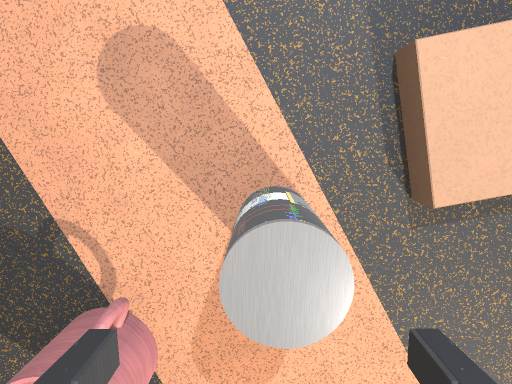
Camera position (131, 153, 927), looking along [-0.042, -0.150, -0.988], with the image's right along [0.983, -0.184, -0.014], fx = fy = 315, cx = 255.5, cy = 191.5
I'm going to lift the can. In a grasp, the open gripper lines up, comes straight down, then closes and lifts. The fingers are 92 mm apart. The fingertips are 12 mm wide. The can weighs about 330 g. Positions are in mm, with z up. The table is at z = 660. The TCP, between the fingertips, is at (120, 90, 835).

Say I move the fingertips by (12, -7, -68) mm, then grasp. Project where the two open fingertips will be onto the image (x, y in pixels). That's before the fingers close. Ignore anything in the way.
(200, 272) and (372, 272)

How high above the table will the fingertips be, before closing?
107 mm

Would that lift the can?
Yes

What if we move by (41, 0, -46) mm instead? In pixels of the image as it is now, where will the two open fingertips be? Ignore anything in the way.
(248, 268) and (450, 267)

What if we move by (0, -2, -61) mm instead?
(172, 273) and (352, 272)

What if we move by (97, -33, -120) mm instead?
(340, 256) and (472, 256)
